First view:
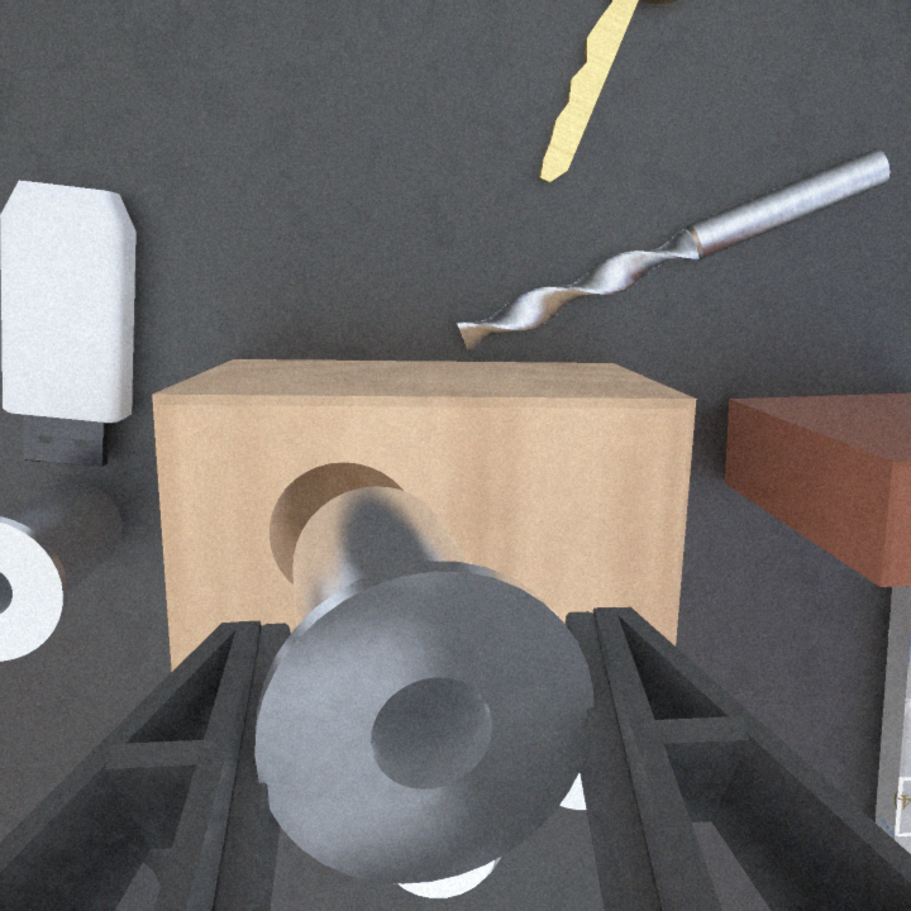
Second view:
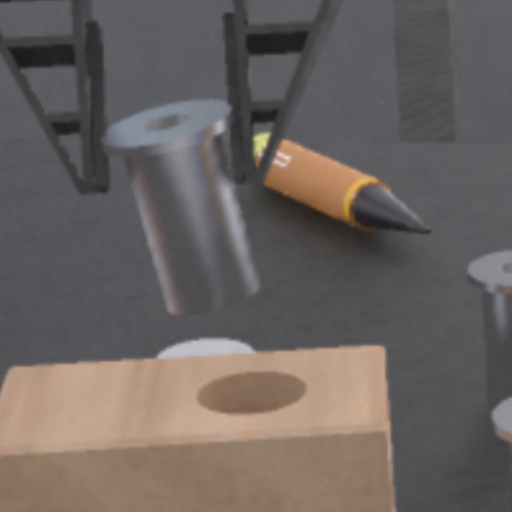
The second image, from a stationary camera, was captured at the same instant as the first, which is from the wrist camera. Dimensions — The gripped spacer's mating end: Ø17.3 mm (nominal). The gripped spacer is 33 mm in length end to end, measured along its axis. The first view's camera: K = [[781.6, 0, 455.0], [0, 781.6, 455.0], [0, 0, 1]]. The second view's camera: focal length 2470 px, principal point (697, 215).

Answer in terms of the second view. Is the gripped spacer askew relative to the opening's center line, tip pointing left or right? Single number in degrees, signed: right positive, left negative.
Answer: 10
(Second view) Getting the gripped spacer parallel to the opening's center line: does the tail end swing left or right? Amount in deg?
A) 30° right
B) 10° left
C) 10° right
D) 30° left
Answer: C
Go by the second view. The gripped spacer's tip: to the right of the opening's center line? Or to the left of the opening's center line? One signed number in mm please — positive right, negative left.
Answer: -5.4
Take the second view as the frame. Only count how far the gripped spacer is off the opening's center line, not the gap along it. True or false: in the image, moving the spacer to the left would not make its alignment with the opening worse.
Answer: False
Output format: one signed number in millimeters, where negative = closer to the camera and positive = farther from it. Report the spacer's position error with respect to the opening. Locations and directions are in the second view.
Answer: -3.4
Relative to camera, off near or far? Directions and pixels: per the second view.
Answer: Near
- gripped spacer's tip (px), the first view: (374, 563)
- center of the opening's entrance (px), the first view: (345, 535)
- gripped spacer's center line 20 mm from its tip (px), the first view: (402, 646)
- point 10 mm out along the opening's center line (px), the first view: (337, 561)
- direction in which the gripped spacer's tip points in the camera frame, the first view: [-0.22, -0.22, 0.95]
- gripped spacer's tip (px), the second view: (213, 294)
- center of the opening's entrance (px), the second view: (251, 392)
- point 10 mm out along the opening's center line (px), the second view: (247, 342)
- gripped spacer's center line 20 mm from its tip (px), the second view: (185, 192)
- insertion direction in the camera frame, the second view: [0.01, 0.94, 0.33]
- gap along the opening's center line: 21.1 mm
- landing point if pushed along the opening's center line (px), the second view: (222, 402)
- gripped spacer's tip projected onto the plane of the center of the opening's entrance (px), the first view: (382, 508)
